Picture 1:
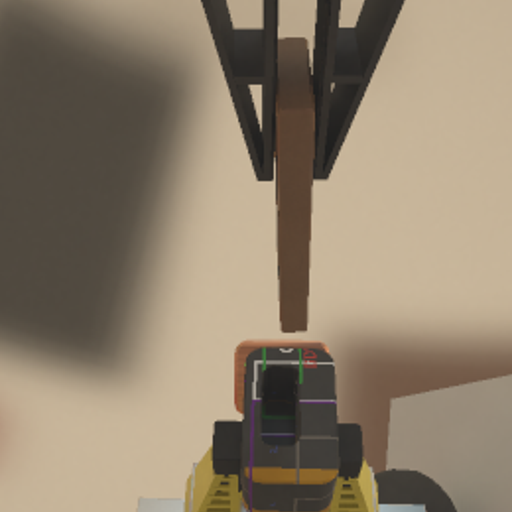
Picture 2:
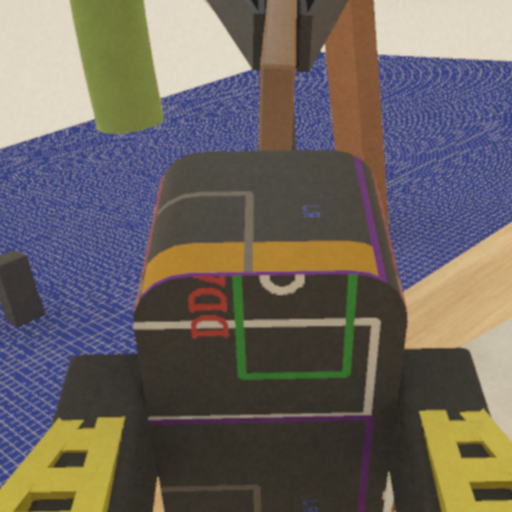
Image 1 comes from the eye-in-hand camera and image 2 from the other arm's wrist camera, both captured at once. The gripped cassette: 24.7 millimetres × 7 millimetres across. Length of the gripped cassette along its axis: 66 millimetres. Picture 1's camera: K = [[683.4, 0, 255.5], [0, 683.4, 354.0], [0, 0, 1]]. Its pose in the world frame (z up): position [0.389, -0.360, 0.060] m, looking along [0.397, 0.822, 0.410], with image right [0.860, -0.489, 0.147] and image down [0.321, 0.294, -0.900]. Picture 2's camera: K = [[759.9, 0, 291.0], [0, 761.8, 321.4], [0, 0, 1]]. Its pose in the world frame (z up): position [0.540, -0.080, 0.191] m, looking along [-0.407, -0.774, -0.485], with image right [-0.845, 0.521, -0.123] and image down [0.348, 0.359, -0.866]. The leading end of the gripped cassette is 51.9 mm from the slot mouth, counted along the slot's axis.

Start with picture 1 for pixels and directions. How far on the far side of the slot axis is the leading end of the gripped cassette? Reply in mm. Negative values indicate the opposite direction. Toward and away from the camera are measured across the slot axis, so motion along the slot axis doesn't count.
2.7
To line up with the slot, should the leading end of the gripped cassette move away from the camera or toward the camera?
toward
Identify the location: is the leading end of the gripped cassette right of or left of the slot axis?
right
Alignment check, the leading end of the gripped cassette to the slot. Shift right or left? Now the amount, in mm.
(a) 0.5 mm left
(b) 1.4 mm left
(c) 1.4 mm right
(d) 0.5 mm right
b
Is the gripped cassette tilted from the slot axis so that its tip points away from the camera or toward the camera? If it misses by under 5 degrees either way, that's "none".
none
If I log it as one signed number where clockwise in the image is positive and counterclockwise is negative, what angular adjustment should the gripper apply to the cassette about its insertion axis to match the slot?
2°
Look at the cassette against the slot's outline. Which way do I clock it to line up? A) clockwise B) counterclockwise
A
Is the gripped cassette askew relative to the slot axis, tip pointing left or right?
right
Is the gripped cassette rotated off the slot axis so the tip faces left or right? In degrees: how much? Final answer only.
2 degrees right
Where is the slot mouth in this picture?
(280, 404)
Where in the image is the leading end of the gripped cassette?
(291, 297)
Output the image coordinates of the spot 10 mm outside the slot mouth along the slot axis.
(281, 387)
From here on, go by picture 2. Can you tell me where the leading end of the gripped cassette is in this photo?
(275, 124)
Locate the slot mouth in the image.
(291, 285)
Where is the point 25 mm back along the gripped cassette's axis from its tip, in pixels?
(278, 77)
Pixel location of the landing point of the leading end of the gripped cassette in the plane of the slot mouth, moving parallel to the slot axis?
(281, 271)
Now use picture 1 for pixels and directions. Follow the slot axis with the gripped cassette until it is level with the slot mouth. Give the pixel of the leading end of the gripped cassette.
(284, 397)
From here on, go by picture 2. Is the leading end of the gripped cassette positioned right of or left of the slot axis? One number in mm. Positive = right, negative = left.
-1.4
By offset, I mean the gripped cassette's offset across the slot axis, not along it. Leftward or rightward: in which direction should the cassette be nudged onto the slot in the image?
Rightward
